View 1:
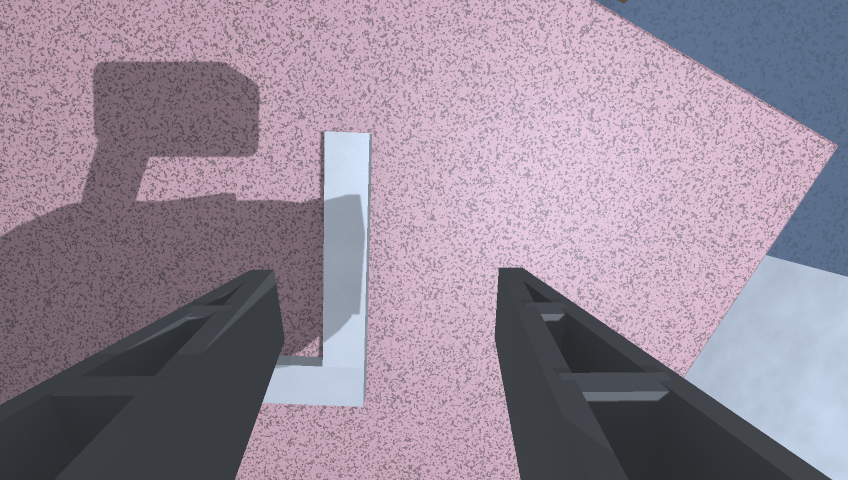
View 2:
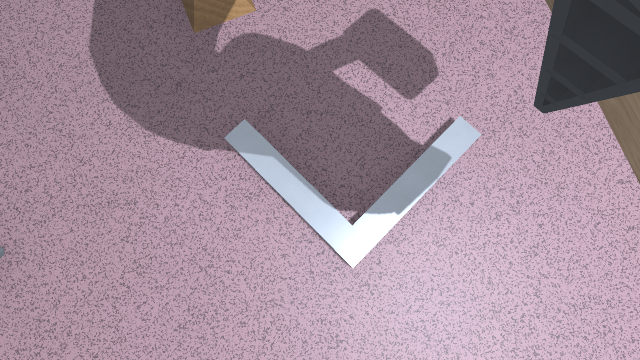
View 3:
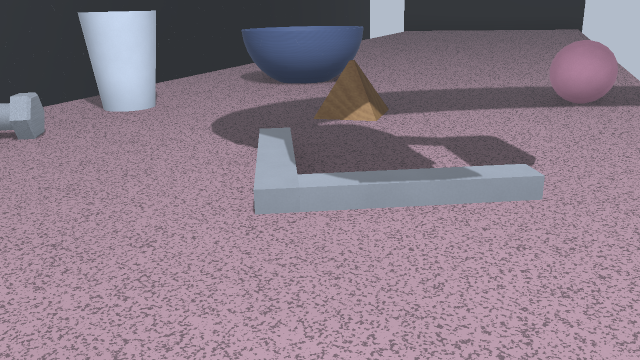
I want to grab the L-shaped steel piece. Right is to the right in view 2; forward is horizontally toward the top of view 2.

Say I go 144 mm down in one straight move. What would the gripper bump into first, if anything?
The L-shaped steel piece
